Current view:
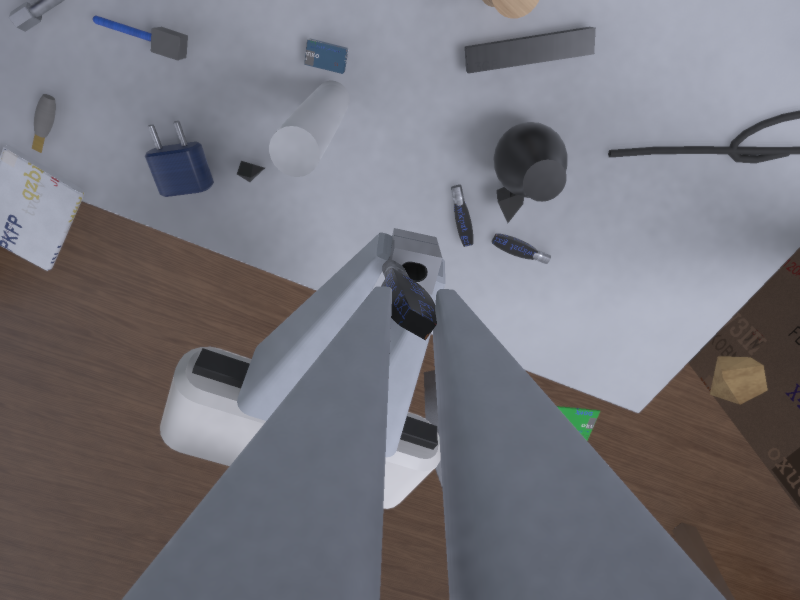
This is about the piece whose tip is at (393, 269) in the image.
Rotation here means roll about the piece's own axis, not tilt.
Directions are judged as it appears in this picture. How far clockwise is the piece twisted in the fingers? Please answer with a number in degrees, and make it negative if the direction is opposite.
31
